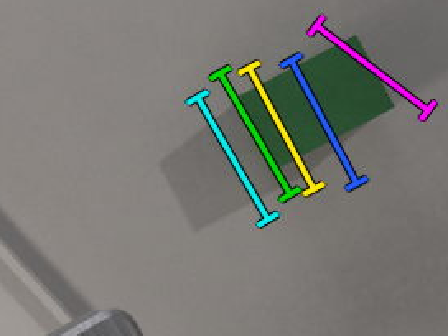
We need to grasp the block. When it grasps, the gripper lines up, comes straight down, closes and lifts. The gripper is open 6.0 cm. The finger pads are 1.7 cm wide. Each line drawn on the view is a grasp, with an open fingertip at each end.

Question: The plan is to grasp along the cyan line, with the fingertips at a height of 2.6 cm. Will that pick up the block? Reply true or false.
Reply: false
